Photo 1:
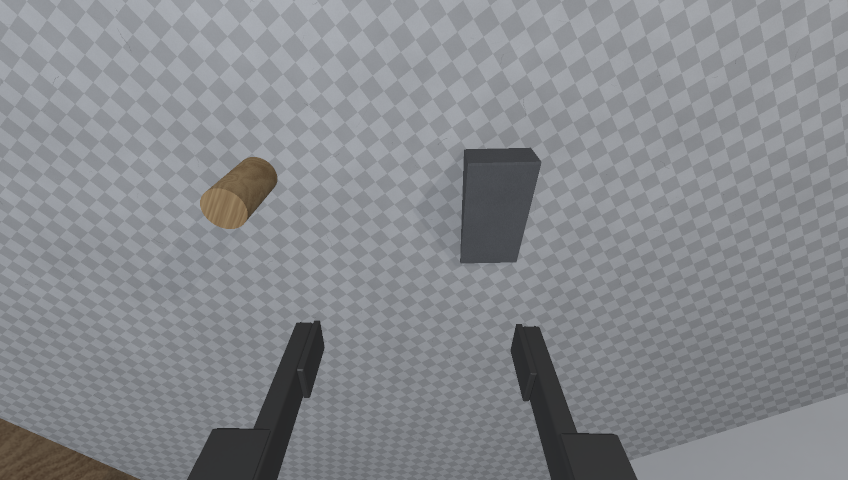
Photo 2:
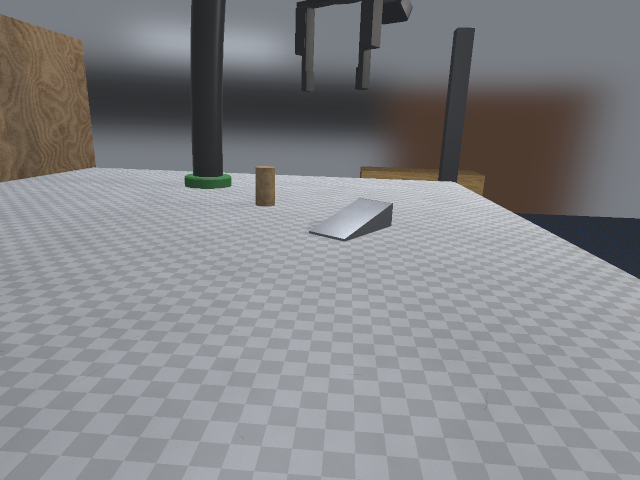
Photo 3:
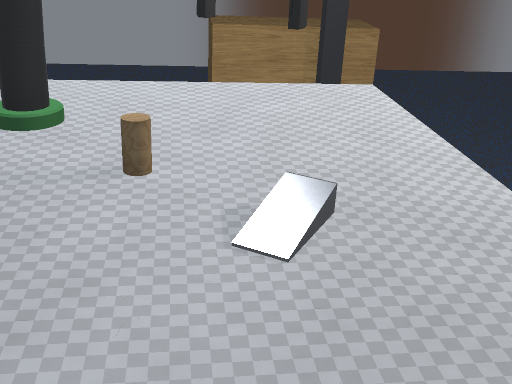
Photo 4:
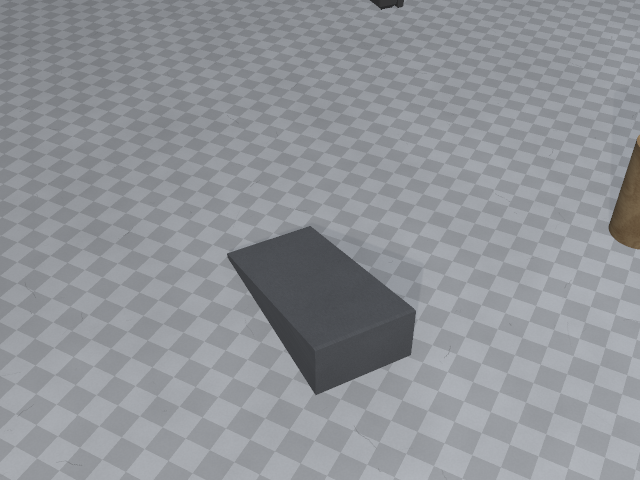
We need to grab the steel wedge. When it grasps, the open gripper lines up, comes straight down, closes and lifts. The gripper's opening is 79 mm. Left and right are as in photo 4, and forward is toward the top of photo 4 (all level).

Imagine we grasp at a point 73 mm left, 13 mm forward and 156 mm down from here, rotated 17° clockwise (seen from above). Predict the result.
It slips out of the fingers as they lift.
